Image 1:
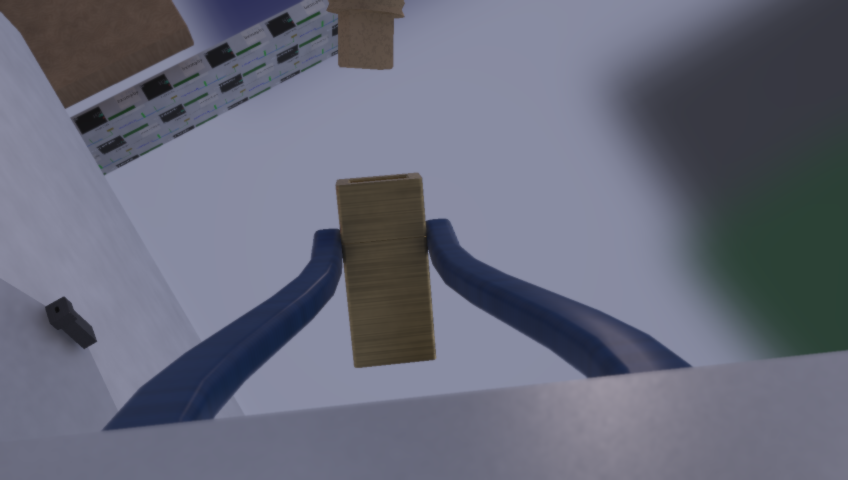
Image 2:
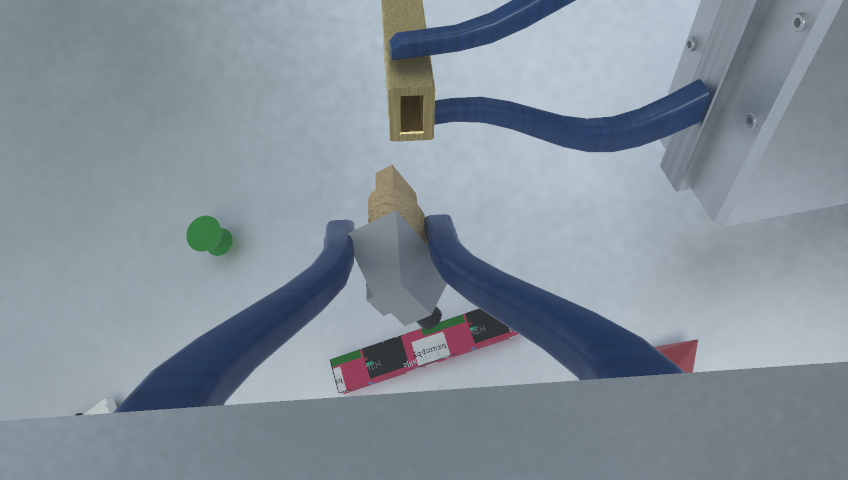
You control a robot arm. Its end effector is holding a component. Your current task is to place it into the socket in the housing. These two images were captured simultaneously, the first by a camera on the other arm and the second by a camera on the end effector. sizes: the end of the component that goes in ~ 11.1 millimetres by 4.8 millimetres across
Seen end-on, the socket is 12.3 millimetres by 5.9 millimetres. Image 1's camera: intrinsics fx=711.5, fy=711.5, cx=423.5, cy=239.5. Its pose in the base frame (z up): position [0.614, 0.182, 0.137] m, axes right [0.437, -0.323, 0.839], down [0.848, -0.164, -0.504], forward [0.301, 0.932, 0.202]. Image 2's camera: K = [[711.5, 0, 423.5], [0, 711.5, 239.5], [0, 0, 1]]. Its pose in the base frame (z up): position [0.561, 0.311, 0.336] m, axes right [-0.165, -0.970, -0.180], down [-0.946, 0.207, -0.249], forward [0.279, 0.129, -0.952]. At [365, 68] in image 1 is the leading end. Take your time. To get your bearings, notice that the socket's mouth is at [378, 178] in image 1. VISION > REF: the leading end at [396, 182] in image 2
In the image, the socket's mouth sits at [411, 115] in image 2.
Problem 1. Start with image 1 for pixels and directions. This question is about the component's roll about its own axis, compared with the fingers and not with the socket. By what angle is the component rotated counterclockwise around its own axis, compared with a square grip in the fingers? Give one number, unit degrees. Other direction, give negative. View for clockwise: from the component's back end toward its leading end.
31
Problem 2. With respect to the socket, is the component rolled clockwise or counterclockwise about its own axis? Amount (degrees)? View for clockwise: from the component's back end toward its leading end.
counterclockwise, 31 deg
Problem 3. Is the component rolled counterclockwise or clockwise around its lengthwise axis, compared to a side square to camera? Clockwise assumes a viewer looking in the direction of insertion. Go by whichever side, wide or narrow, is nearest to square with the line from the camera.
counterclockwise
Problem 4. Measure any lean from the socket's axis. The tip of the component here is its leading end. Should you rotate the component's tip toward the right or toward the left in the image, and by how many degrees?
Toward the right, 6°
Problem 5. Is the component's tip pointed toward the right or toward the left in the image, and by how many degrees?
Toward the left, 6°
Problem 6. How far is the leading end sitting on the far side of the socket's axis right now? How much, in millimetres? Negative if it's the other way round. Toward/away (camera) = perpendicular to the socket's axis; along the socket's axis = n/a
5.5
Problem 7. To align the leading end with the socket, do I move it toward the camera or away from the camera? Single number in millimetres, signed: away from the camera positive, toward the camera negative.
-5.5
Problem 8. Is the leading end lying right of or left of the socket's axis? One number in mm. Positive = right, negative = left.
-0.5
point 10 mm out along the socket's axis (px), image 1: [374, 132]
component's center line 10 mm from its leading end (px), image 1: [366, 20]
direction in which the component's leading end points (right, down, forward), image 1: [-0.02, 0.98, 0.17]
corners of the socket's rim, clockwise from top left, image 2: [400, 97], [423, 96], [422, 132], [401, 133]
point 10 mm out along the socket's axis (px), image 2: [414, 141]
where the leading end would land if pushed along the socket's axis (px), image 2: [390, 117]
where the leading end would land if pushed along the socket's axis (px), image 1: [375, 176]
